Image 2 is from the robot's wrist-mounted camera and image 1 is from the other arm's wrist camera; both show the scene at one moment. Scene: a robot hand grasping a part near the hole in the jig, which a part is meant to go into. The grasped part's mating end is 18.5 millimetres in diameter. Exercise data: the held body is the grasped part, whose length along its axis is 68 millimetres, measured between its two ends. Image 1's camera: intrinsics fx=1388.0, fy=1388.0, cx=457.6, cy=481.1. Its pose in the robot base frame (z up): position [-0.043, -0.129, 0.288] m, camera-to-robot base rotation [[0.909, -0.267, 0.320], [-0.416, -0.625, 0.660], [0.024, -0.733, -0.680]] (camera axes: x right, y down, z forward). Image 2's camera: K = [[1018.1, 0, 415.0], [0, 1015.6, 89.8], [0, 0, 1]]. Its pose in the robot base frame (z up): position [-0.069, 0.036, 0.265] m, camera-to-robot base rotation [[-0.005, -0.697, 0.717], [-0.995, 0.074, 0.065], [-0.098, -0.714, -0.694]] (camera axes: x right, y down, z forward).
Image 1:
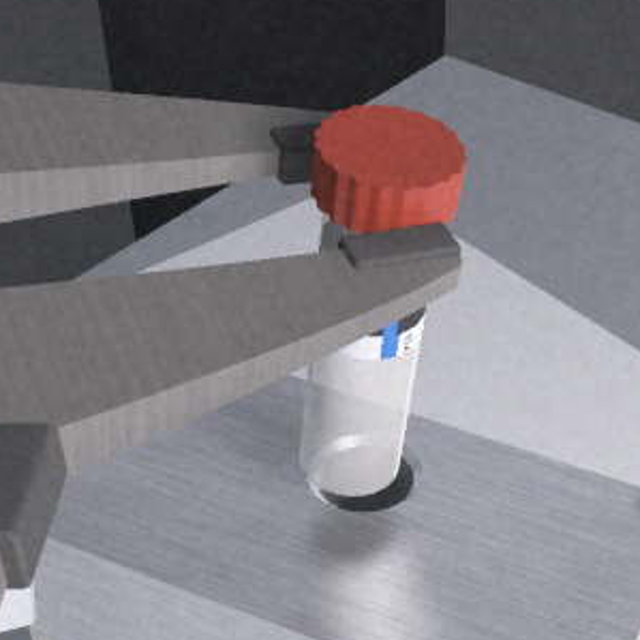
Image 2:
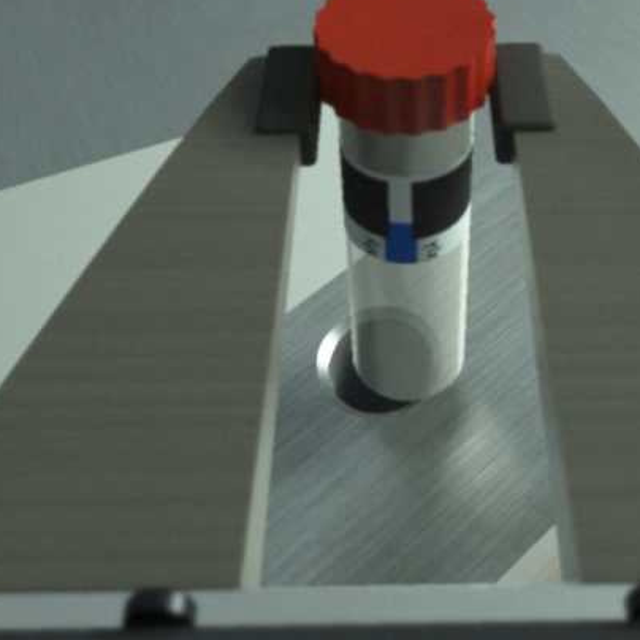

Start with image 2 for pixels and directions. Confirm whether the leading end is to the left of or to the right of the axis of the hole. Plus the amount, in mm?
5.0 mm right

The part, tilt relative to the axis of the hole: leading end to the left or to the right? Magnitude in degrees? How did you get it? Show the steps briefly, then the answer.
Leading end at (408, 356)
50 mm back along its center line: (405, 132)
If it were straight, that would be at (369, 158)
The difference has a component of 41.4 px to the right
At about 7.39 px/mm, that's 41.4 / 7.39 = 5.6 mm
Its back end leans asin(5.6 / 50) = 6° that way, so its leading end points to the left
Answer: 6° left

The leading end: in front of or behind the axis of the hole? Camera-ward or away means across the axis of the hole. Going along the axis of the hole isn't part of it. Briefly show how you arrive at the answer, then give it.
Image 2: leading end at (408, 356), hole at (379, 359)
Image 1: leading end at (348, 463), hole at (364, 472)
Let g be the gap along the axis, d the offset away from image 2's camera, and s the offset to the right in image 2
s ≈ 5.0 mm
In image 2 it looks -0.7 mm out along the axis: 0.53 g + 0.85 d - 0.02 s = -0.7
In image 1 it looks -2.9 mm across the axis (right is positive): 0.85 d + 0.53 s = -2.9
Solving: g = 9.3 mm, d = -6.5 mm
Answer: in front

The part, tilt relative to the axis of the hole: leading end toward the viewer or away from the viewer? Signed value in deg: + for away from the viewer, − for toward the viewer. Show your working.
Leading end at (408, 356)
50 mm back along its center line: (405, 132)
If it were straight, that would be at (369, 158)
The difference has a component of 19.8 px away from the viewer
At about 5.39 px/mm, that's 19.8 / 5.39 = 3.7 mm
Its back end leans asin(3.7 / 50) = 4° that way, so its leading end points toward the viewer
Answer: -4
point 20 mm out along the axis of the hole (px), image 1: (362, 392)
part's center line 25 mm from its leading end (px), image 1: (362, 362)
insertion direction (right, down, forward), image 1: [-0.02, 0.73, 0.68]
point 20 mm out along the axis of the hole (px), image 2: (364, 295)
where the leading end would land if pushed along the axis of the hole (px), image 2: (413, 385)
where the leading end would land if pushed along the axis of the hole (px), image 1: (350, 499)

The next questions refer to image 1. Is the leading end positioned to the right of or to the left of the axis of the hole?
left
